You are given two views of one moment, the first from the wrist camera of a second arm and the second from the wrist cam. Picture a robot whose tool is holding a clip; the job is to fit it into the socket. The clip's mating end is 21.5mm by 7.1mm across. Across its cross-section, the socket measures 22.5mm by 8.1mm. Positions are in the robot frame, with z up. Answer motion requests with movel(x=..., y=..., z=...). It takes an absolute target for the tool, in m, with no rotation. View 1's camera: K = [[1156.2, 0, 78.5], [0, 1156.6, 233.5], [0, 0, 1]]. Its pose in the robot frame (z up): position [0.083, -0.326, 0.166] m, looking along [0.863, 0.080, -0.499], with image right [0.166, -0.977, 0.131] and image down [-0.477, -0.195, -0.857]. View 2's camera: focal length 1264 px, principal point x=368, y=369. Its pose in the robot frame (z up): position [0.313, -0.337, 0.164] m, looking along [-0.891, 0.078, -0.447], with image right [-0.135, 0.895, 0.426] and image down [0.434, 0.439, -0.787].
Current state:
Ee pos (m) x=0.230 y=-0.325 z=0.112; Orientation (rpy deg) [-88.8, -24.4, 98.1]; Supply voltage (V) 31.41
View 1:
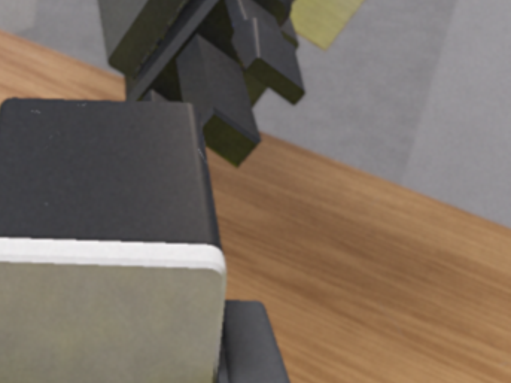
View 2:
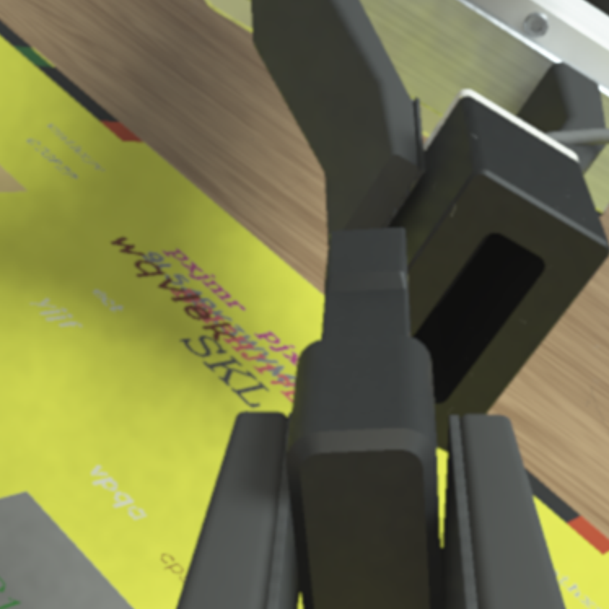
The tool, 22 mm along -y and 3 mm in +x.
movel(x=0.233, y=-0.347, z=0.112)
